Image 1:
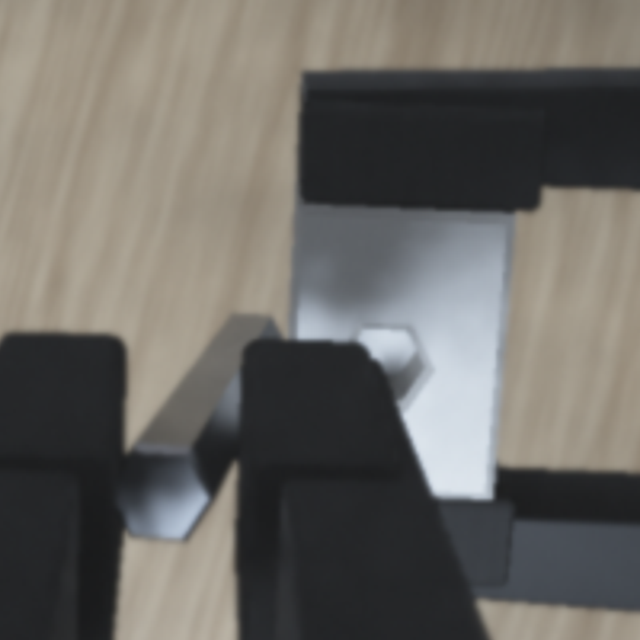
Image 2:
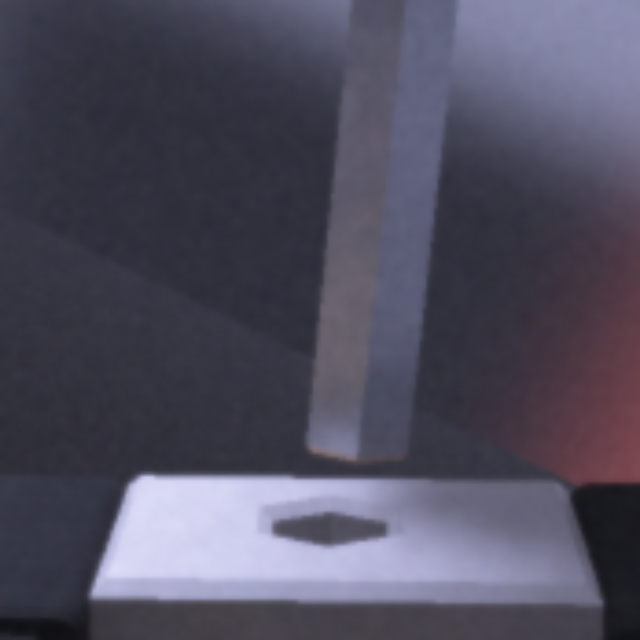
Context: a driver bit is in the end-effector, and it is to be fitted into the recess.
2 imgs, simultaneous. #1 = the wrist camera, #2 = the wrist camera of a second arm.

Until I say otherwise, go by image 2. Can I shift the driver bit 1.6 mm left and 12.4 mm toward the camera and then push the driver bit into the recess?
Not yet. Tilt the driver bit's rear end 5° left and 5° toward the camera, pivoting on its leading end. Then make that move, and guide it straight in.
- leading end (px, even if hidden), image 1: [251, 347]
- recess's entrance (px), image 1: [383, 367]
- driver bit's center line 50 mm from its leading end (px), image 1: [164, 486]
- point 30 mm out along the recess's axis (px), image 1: [398, 479]
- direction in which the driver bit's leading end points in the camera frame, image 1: [0.13, -0.19, 0.97]
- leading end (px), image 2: [356, 451]
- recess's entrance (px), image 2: [329, 519]
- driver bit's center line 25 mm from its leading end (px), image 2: [397, 61]
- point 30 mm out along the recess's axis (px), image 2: [335, 1]
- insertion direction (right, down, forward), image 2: [-0.01, 0.95, 0.31]
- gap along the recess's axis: 0.5 mm
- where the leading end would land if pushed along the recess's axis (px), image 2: [355, 459]
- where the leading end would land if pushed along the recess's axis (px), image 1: [251, 345]
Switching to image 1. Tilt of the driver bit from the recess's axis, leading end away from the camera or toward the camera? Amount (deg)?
away, 5°
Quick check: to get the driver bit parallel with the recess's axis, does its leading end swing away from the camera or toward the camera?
toward
